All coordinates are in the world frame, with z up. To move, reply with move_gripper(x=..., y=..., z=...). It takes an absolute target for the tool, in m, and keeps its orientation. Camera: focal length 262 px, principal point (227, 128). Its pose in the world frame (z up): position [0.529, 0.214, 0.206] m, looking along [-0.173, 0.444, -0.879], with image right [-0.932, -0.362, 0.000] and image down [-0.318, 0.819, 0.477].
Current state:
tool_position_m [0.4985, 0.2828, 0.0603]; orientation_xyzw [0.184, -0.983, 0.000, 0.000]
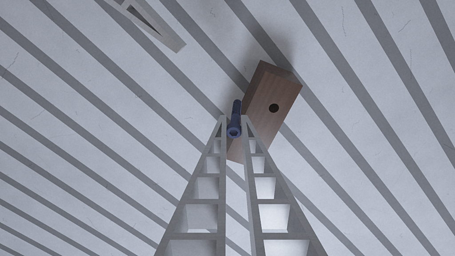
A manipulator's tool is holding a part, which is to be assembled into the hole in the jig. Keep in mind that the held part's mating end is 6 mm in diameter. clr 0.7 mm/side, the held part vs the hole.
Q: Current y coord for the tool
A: 0.2828

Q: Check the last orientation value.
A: [0.184, -0.983, 0.000, 0.000]

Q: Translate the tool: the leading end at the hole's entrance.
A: move_gripper(x=0.4715, y=0.2786, z=0.0565)
